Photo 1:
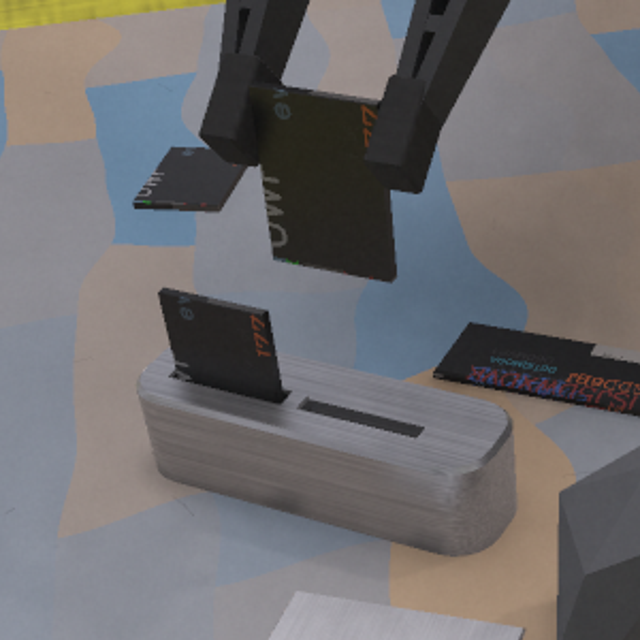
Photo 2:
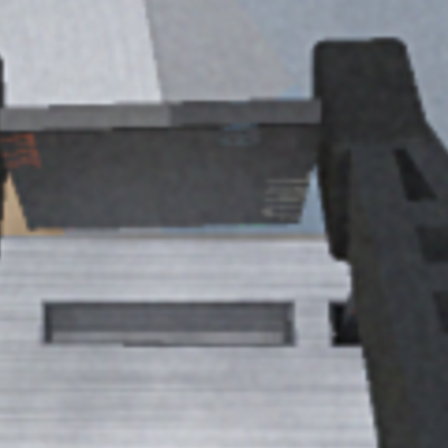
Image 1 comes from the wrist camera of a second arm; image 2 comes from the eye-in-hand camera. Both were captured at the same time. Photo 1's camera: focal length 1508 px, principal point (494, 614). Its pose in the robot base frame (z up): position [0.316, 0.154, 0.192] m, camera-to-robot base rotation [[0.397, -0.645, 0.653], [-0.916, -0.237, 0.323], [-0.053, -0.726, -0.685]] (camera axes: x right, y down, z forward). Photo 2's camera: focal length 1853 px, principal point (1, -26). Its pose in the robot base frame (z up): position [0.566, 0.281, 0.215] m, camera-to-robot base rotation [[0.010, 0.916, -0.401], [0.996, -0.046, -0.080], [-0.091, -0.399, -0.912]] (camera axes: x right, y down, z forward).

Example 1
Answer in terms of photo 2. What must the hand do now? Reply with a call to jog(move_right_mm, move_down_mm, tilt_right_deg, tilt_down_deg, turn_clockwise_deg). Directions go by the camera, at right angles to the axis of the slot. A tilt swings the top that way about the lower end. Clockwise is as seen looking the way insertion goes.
jog(0.0, 2.0, 0, -3, 1)
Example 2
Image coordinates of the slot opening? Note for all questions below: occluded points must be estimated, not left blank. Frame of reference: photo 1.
(361, 416)
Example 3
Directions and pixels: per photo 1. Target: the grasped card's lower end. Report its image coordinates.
(334, 269)
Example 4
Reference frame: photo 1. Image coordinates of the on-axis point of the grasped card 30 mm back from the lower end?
(316, 104)
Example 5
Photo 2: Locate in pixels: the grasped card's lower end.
(162, 216)
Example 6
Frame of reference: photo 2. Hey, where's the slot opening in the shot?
(167, 323)
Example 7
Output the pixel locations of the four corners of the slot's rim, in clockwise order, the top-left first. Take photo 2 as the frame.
(45, 305), (289, 305), (291, 341), (44, 341)
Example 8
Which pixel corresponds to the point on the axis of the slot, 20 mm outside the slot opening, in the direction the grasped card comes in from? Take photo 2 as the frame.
(165, 275)
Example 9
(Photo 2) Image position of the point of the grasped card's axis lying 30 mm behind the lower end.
(158, 123)
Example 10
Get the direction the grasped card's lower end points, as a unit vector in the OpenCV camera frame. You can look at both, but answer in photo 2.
[0.09, 0.35, 0.93]
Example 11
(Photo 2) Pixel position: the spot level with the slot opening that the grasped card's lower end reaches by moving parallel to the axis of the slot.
(166, 304)
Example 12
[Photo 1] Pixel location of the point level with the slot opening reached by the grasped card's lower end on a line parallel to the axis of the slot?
(356, 422)
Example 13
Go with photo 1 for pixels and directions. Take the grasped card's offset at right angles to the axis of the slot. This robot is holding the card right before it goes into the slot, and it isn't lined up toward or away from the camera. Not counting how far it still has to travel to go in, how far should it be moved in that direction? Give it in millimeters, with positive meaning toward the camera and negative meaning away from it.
-1.7 mm
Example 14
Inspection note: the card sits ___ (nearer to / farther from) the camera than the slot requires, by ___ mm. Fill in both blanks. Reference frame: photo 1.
Nearer to, 1.7 mm
